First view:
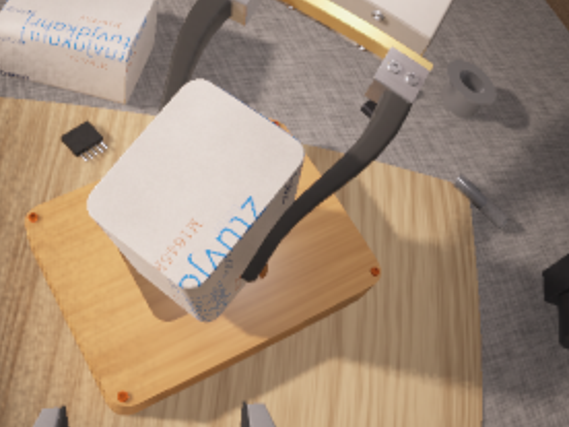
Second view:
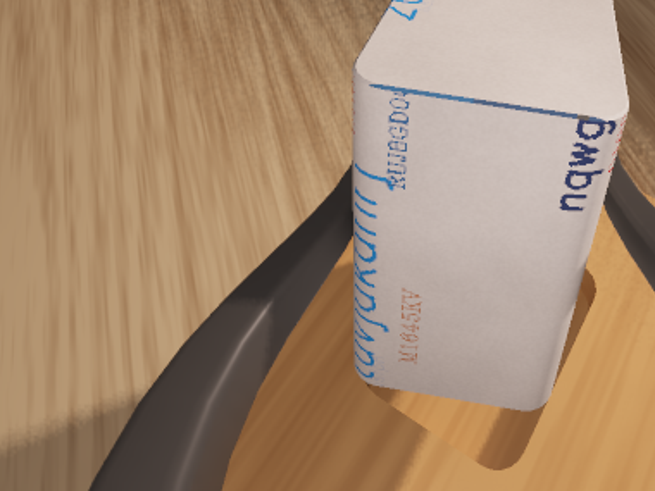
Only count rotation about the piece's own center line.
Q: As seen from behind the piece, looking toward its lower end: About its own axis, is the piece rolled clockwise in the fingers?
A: yes
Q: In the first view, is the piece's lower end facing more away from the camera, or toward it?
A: away
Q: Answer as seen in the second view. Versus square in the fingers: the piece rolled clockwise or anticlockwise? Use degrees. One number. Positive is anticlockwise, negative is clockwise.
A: -6
